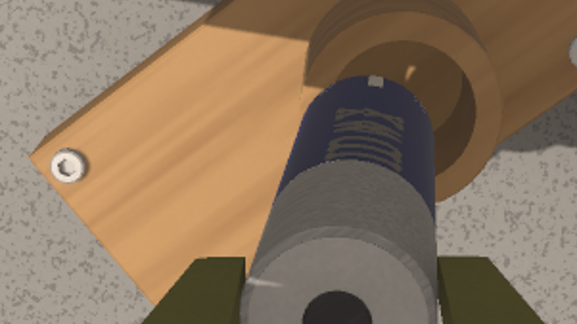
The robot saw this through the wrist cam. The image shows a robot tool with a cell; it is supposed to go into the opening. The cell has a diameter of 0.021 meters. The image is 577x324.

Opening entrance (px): (401, 114)
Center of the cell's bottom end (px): (365, 141)
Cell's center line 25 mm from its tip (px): (358, 190)
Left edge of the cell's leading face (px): (299, 149)
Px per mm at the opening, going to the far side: 6.1
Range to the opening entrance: 20.7 cm
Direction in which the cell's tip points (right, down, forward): [0.09, -0.35, 0.93]
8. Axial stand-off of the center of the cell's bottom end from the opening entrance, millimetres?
Hard to tell when looking along the axis: about 0 to 18 mm. A side view would help.
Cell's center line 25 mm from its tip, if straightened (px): (369, 191)
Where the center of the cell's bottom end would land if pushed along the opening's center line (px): (365, 129)
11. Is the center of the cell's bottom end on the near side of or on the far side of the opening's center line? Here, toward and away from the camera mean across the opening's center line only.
Far side
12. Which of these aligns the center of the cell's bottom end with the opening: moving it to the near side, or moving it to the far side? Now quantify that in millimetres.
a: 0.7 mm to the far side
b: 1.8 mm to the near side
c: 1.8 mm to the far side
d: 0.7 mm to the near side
b
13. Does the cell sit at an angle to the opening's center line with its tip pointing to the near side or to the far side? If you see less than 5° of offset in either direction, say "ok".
ok
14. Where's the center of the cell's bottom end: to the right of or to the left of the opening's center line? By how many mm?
Left, 6.0 mm
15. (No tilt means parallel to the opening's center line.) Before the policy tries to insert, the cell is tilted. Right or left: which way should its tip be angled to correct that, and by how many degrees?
Left, 3 degrees
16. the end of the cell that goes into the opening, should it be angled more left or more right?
left
